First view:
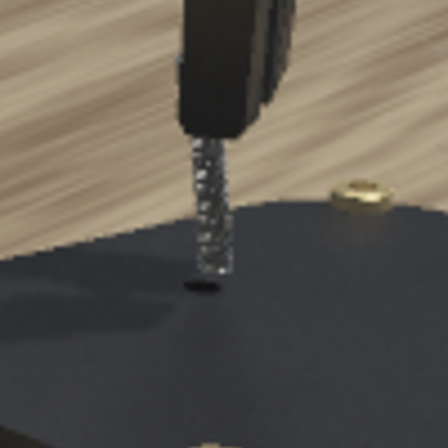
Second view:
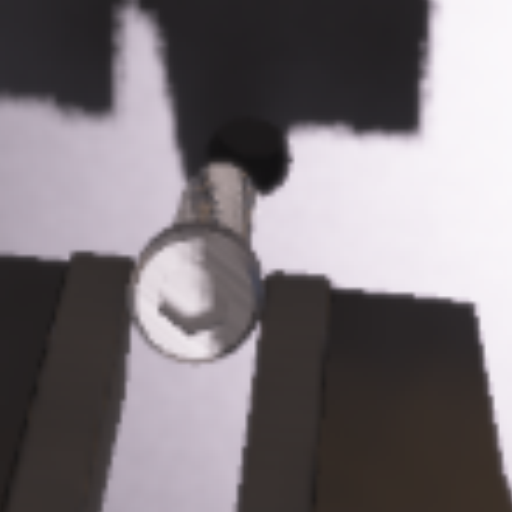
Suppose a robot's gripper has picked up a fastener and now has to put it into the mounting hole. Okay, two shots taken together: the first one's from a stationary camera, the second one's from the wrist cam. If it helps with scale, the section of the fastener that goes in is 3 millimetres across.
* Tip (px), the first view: [216, 270]
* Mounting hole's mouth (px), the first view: [202, 286]
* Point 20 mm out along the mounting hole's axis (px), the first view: [224, 51]
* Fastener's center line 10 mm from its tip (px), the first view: [208, 152]
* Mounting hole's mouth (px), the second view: [249, 158]
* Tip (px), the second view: [220, 200]
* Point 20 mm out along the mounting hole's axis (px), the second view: [220, 351]
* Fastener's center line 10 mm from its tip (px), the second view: [206, 251]
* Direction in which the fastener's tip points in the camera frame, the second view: [0.03, -0.02, 1.00]
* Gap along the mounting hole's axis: 1.8 mm
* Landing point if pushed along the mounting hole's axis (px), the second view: [222, 184]
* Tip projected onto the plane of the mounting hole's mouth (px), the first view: [214, 291]

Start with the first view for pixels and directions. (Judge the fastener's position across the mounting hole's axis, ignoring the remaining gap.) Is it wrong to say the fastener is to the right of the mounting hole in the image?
No

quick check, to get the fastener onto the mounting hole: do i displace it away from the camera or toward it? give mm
away from the camera, 1.1 mm

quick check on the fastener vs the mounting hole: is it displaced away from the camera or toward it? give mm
toward the camera, 1.1 mm

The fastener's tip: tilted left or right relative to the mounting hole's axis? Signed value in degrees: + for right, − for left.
9

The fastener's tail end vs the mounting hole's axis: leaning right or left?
Left

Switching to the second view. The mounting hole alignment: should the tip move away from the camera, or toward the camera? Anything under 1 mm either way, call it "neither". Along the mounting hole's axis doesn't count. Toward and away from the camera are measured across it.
Toward

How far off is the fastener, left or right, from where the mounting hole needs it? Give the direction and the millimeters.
0.9 mm left

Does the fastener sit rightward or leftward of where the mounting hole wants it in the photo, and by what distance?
Leftward, 0.9 mm
